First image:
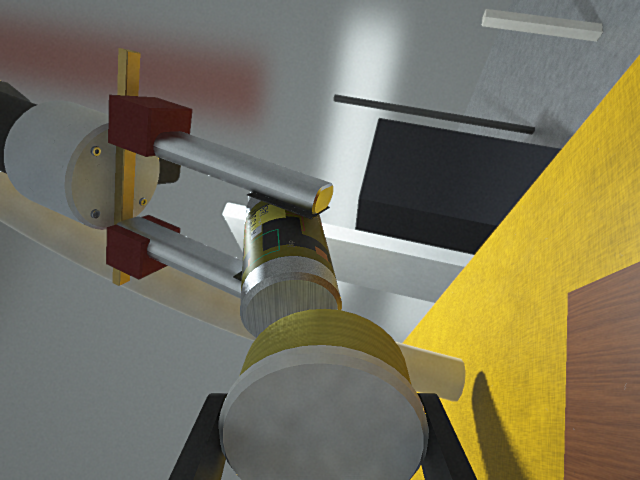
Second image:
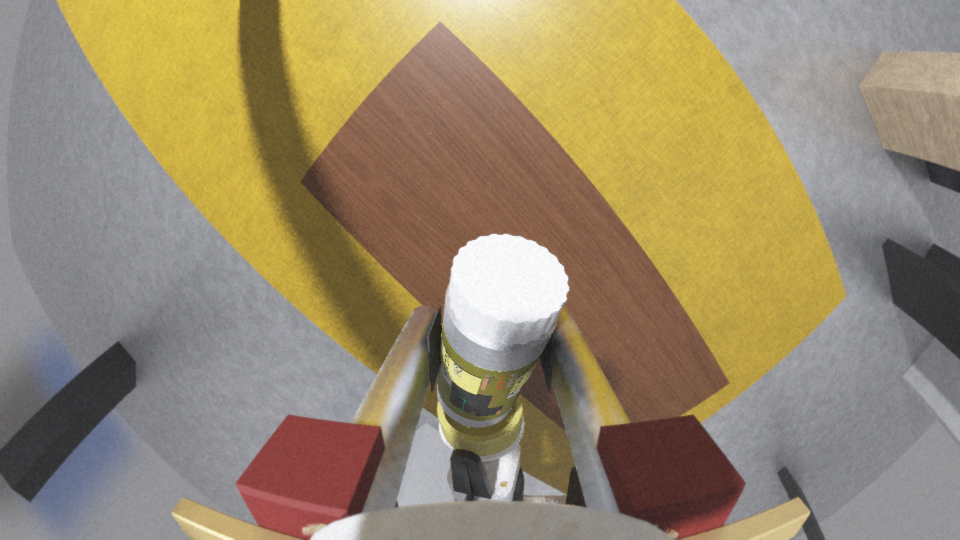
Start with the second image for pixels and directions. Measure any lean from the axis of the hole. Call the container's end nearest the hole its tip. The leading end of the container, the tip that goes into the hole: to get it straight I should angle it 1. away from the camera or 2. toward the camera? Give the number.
2

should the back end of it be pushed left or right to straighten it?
left

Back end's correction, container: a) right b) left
b

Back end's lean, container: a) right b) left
a

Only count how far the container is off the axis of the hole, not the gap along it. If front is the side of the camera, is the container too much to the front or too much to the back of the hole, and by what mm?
Too much to the front, 14 mm.

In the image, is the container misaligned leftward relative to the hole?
Yes

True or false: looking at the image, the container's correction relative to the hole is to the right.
True
